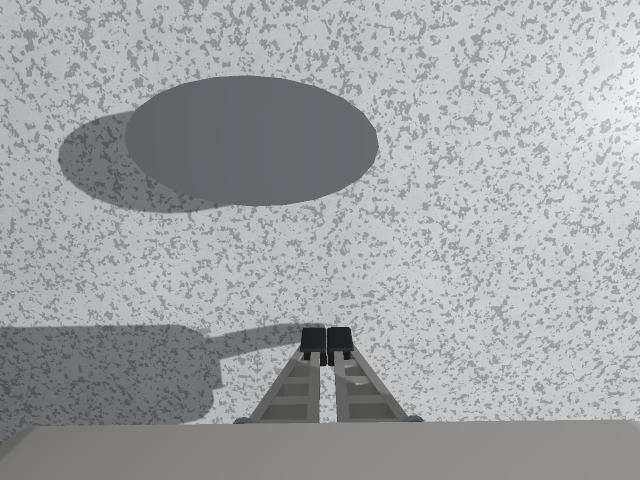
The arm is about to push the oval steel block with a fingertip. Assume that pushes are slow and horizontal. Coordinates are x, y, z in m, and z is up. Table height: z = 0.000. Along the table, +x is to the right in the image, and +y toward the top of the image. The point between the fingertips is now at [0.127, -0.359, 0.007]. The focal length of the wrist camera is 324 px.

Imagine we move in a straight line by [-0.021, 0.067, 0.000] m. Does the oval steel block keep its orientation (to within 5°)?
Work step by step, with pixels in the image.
The push goes from [326, 335] to [267, 164].
In the image, it goes mostly up.
The center of mass is at [259, 145]. Projected to the push's height, it's at [263, 146].
The push's line passes through the center of mass.
Pushing up, through the center of mass, slides it with almost no turn.
Answer: Yes.

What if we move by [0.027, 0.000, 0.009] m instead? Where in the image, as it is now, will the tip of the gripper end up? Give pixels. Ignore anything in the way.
[397, 348]

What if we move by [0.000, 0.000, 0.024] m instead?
[327, 374]
